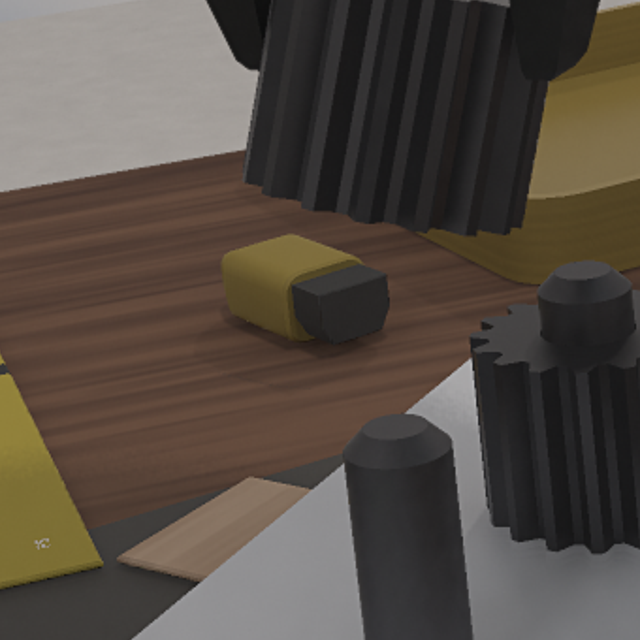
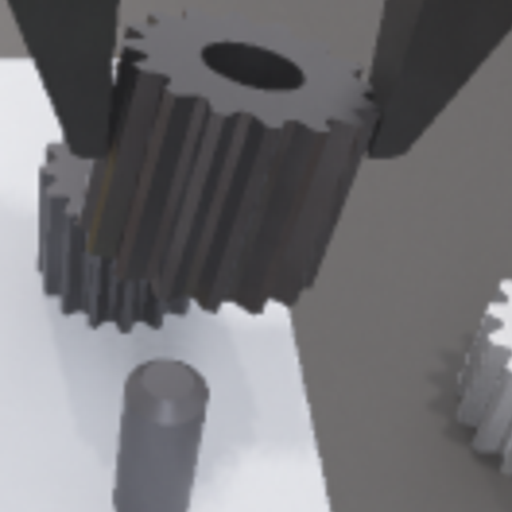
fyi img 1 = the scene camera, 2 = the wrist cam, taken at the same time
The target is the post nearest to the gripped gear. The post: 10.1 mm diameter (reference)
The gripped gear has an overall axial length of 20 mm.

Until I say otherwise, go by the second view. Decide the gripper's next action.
Swing the gripped gear's top 8.2 degrees left and 15.1 degrees toward the camera, pivoting on its leading end. Move the gripped gear 0.9 mm left and 0.5 mm toward the camera. Then slide it straight on.
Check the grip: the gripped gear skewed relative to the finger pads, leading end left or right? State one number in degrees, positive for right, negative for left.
-10.8
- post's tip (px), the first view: (395, 426)
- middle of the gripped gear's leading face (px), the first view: (381, 199)
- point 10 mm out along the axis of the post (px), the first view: (383, 323)
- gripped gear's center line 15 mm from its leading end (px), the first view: (410, 35)
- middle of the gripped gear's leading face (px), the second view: (196, 244)
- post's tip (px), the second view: (168, 380)
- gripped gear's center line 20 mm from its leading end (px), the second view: (252, 66)
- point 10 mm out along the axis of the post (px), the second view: (176, 322)
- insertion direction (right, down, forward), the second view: [0.00, 0.59, 0.81]
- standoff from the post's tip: 21.7 mm
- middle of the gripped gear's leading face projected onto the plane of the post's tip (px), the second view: (176, 378)
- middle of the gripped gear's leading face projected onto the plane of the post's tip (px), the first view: (406, 426)
